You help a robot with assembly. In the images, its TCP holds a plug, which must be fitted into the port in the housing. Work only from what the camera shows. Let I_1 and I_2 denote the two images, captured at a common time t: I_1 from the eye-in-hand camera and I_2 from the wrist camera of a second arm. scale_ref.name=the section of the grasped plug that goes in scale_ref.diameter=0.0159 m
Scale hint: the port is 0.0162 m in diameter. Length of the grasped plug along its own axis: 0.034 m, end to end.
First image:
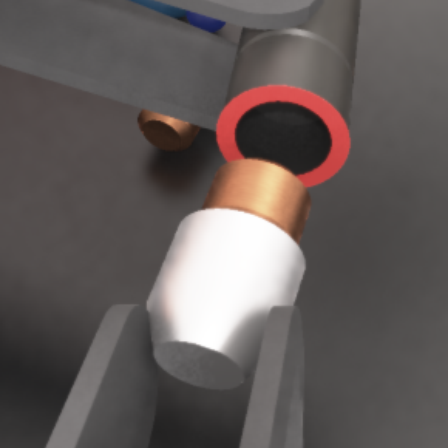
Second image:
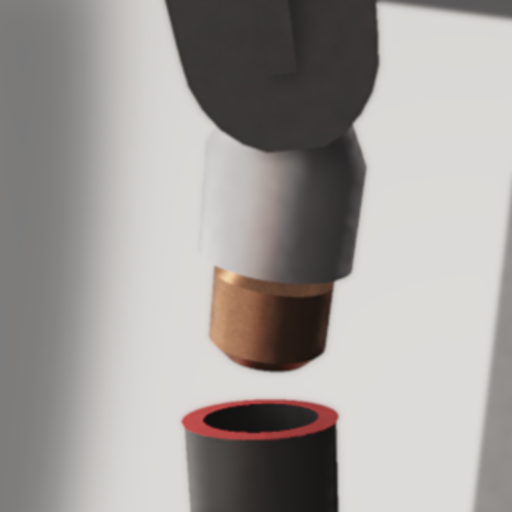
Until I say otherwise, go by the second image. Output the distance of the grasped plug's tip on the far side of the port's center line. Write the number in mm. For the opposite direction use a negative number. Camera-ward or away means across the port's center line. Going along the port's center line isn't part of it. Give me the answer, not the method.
-1.8
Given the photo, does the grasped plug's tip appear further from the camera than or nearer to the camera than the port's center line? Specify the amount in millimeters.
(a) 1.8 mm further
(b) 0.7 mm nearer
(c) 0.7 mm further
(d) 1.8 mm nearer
d
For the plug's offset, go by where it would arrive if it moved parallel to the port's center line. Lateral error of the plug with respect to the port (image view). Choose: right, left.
Right
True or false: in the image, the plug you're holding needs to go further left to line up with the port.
True
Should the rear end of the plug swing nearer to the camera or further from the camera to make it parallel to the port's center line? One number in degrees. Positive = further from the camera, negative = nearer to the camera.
+11
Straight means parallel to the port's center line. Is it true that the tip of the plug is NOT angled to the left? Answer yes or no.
no
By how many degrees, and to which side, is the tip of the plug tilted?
8° to the left
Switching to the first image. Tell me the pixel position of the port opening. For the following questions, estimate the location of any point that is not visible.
(283, 139)
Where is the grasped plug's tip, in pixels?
(267, 181)
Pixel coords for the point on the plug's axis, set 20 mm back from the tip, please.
(229, 282)
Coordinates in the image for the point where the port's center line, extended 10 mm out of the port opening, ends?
(276, 179)
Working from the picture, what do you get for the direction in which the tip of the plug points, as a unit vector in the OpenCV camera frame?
[0.20, -0.78, 0.59]
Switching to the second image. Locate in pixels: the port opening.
(261, 417)
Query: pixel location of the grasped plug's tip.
(266, 356)
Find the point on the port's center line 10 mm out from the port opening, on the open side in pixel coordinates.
(258, 347)
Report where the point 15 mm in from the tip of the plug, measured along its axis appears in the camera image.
(277, 250)
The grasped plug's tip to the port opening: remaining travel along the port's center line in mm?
9.1 mm
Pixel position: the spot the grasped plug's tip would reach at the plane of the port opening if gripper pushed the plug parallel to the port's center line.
(269, 420)
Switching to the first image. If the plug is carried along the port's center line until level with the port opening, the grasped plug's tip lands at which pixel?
(273, 145)
